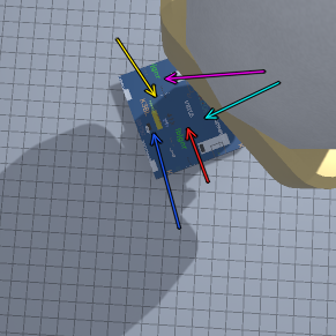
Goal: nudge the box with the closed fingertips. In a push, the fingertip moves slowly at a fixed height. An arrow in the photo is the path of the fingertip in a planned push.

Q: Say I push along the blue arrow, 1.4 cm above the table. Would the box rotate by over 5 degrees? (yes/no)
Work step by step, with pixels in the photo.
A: The push goes from (179, 227) to (153, 134).
In the photo, it goes mostly up.
The center of mass is at (182, 112).
The push's line passes left of the center of mass.
Pushing up, left of the center of mass, turns it clockwise.
Answer: yes
